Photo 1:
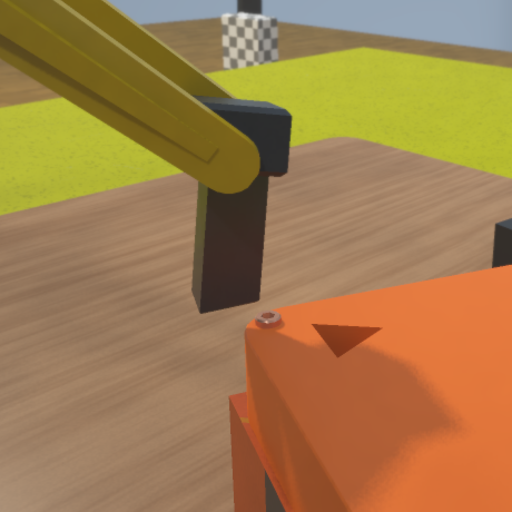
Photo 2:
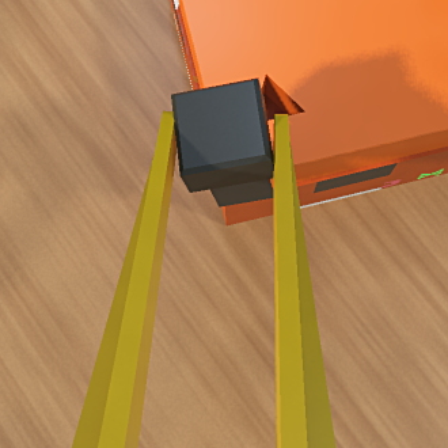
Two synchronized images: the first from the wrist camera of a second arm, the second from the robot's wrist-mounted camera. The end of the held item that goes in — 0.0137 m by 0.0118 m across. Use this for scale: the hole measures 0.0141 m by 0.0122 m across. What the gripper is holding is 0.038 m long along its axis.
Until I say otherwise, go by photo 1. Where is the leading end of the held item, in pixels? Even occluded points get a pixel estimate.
(217,302)

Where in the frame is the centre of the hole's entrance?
(344,336)

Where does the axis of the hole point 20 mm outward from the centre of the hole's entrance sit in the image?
(344,238)

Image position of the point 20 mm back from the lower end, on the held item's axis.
(224,198)

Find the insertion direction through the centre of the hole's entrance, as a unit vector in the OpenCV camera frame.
[-0.05, 0.94, 0.32]

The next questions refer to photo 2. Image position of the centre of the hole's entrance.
(274,103)

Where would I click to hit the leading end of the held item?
(245,187)

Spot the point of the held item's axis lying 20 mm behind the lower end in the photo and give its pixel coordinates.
(232,156)

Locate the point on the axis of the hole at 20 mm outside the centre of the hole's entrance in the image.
(277,75)

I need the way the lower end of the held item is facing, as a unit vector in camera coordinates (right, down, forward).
[0.21, 0.39, 0.90]

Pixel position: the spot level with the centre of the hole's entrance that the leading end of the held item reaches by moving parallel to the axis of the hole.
(245,192)

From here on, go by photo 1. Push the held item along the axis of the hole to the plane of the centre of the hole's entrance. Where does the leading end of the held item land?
(218,327)

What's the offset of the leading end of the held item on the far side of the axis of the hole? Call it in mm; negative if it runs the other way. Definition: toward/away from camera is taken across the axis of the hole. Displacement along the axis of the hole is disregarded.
6.2

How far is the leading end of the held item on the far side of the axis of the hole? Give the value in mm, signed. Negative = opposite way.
6.2

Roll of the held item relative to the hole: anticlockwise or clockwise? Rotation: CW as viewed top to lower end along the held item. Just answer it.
clockwise

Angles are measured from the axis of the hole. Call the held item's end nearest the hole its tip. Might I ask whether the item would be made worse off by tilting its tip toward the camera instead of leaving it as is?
Yes

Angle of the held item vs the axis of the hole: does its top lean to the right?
yes

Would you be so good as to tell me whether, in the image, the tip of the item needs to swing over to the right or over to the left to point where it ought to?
It needs to swing 6° over to the right.

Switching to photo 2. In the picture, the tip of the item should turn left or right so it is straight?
left

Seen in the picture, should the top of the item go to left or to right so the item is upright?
right

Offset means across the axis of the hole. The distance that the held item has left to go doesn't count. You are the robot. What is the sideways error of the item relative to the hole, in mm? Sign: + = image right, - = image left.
-5.4 mm

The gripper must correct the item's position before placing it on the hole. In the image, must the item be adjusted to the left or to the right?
To the right
